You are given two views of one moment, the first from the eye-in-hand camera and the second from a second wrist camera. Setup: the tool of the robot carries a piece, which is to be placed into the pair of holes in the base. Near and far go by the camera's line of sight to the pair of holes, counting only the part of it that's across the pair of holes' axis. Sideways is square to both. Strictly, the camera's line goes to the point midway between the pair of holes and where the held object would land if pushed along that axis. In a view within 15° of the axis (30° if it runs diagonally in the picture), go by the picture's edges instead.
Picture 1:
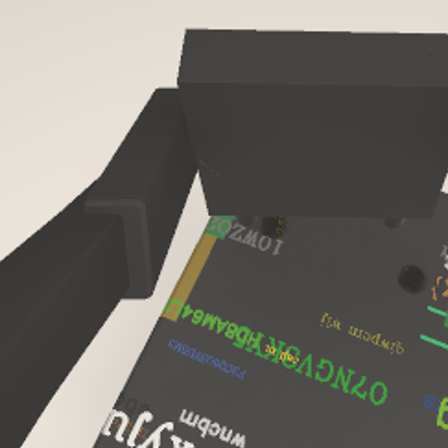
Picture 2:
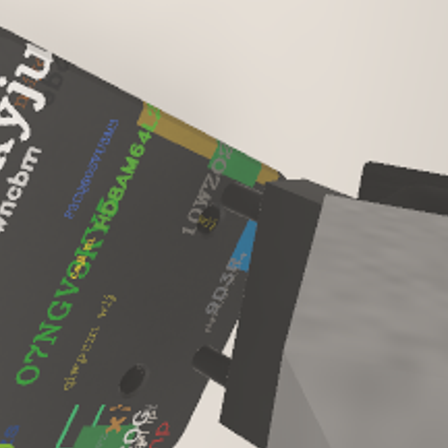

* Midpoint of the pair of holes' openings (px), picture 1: (341, 250)
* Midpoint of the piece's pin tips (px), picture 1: (319, 217)
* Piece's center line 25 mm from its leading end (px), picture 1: (322, 154)
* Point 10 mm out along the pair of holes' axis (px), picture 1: (347, 226)
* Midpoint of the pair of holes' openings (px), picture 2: (172, 301)
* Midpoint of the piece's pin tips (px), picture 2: (214, 277)
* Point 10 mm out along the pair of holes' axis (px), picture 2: (218, 328)
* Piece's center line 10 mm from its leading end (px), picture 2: (259, 301)
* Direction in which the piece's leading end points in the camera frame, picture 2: [-0.80, -0.33, 0.50]
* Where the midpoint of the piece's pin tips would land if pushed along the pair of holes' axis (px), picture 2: (201, 270)
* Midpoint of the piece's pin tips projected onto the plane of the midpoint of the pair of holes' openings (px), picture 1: (318, 224)
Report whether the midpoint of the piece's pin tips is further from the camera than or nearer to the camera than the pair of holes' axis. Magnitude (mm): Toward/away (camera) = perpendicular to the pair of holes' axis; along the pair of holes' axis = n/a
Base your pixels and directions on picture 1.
4 mm further
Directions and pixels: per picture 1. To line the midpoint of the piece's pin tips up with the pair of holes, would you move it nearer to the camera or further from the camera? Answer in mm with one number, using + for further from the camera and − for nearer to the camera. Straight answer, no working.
-4
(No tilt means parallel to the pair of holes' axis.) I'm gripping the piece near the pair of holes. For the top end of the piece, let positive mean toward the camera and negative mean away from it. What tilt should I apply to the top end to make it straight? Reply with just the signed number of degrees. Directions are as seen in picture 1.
-3.2
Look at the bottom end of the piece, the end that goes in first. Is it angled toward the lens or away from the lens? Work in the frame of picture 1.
away
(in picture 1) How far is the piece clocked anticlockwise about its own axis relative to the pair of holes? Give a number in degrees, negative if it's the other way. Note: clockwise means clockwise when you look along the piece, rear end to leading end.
19.7
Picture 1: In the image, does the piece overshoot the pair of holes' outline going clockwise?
No.
